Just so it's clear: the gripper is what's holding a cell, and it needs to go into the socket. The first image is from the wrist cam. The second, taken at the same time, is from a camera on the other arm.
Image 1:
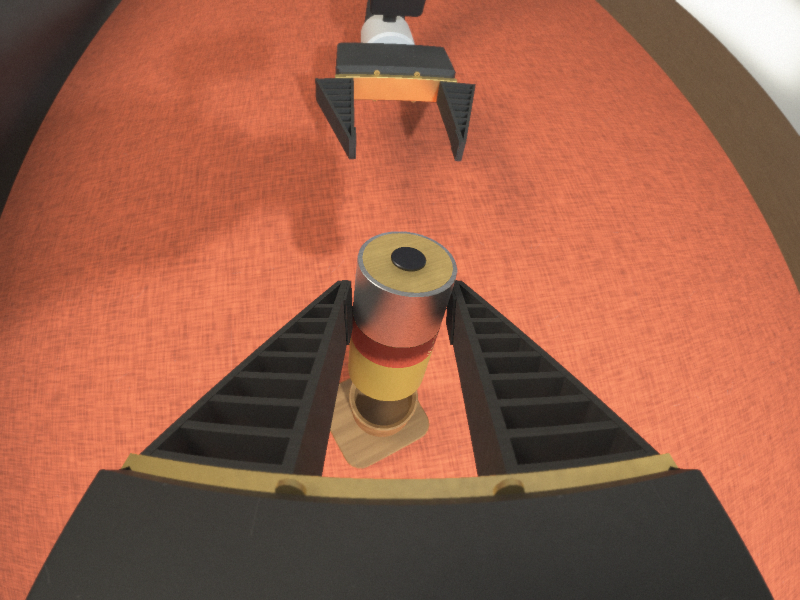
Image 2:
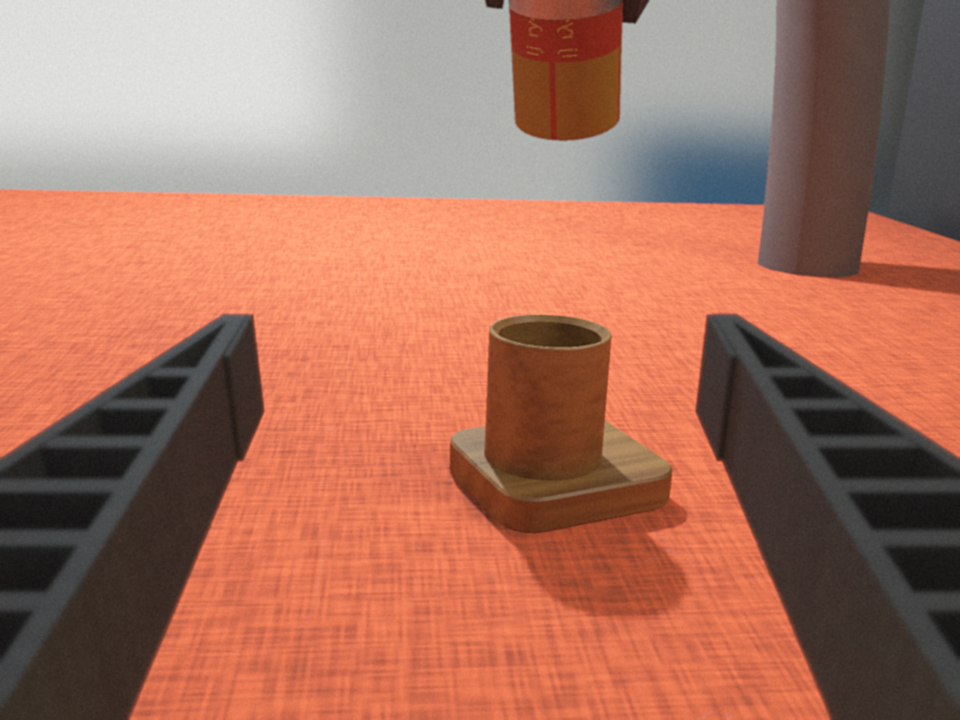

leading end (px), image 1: (386, 368)
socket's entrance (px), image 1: (383, 396)
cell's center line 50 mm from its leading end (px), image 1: (403, 284)
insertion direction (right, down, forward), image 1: [-0.07, 0.41, 0.91]
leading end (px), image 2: (567, 118)
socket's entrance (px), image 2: (550, 330)
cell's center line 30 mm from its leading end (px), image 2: (565, 22)
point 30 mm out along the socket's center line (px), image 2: (555, 242)
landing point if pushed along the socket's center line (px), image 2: (554, 329)
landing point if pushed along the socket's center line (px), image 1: (381, 397)

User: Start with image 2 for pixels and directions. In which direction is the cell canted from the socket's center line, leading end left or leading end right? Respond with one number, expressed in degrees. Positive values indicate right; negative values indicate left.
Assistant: 4

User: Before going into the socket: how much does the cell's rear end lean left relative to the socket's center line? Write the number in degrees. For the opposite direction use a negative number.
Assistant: 4

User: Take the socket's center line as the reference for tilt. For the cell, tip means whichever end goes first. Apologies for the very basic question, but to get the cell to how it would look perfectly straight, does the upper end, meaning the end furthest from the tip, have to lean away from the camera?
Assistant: Yes

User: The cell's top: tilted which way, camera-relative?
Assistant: Toward the camera.
